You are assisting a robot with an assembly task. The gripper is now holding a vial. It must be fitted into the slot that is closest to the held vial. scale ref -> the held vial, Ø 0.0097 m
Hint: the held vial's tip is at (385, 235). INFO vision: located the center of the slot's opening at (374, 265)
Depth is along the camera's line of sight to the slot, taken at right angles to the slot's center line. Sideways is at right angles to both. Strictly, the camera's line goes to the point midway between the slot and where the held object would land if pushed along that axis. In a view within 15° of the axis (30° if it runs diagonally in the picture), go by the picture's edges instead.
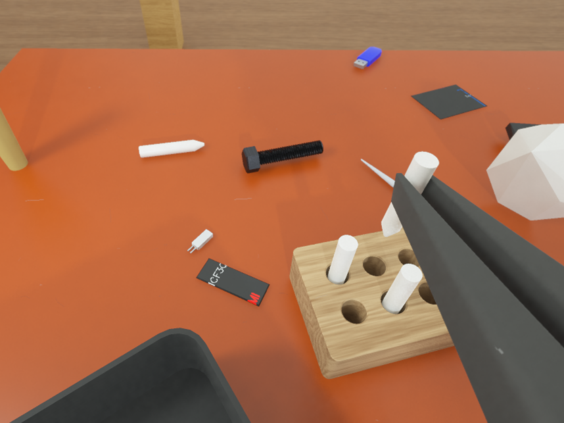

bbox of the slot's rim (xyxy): [362, 255, 386, 275]
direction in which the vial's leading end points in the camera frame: [-0.05, 0.67, 0.74]
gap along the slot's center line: 28.4 mm

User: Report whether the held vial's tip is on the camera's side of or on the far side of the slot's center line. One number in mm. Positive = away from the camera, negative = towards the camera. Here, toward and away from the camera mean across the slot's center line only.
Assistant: 0.0

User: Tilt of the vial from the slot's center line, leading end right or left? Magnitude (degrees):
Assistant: left, 2 degrees

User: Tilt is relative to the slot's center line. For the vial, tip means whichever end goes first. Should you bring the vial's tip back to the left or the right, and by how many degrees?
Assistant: The right, 2°

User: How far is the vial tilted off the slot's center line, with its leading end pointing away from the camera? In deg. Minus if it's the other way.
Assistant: 0

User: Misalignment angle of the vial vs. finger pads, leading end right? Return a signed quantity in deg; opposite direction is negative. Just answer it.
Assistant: -3
